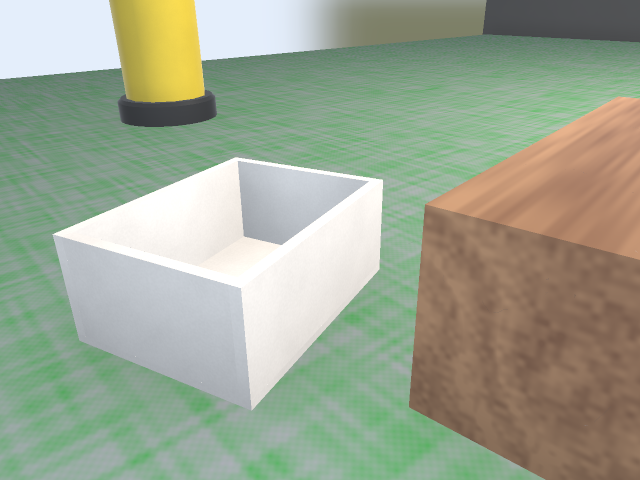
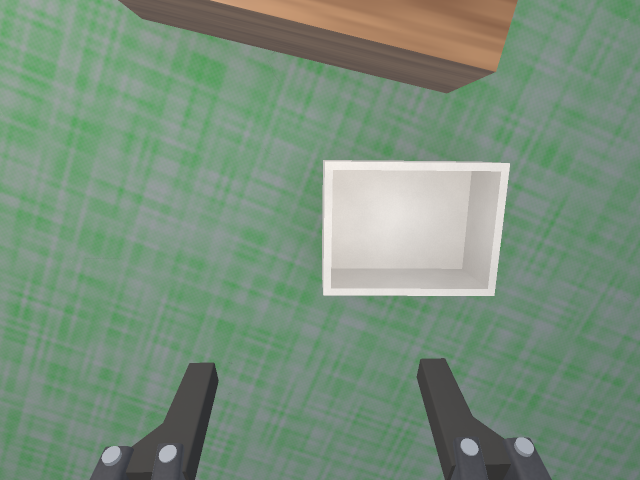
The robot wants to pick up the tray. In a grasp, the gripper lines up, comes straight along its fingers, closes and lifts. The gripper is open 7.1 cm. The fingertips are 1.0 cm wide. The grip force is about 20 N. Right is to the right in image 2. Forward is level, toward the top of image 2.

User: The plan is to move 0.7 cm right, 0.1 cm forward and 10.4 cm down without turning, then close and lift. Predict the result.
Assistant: A finger hits the tray on the way in.
